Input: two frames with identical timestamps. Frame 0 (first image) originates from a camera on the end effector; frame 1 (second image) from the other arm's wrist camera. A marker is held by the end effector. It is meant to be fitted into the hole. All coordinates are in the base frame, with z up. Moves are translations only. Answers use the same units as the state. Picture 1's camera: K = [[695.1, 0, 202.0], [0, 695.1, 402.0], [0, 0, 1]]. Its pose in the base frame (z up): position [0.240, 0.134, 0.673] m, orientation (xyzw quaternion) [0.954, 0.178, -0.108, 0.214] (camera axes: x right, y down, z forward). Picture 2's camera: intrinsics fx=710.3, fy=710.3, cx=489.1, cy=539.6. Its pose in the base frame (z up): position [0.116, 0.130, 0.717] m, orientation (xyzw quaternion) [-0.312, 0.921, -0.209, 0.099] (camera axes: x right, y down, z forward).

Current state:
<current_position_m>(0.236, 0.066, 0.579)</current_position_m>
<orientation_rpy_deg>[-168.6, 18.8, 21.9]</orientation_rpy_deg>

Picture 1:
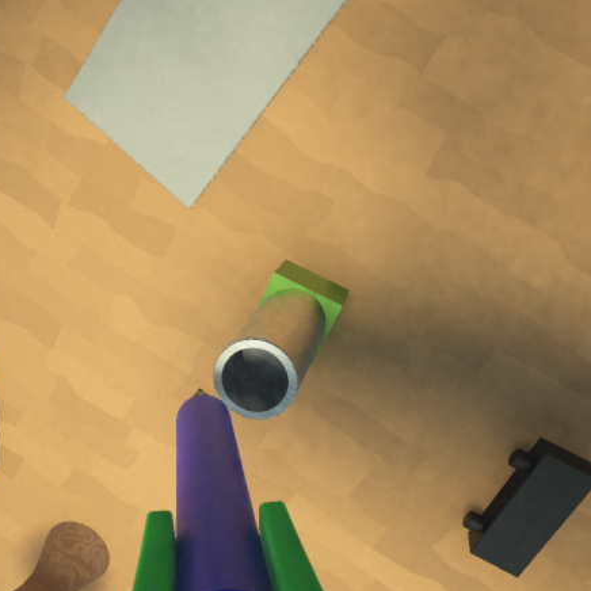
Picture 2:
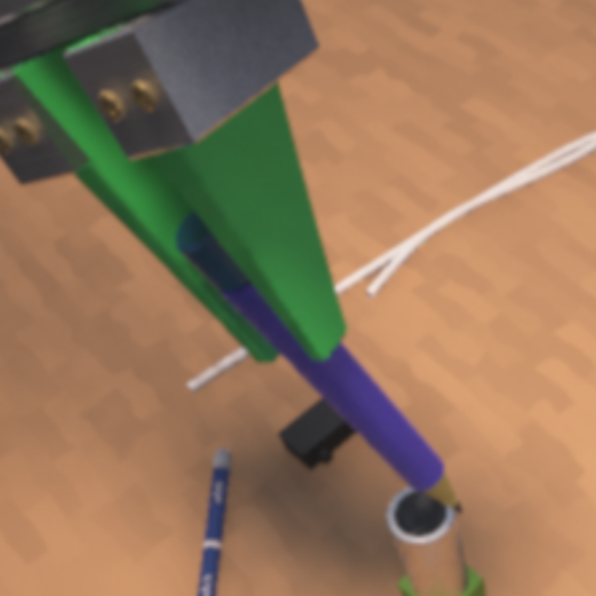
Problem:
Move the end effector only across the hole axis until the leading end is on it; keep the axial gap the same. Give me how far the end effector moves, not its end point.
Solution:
(0.014, 0.008, 0.000)
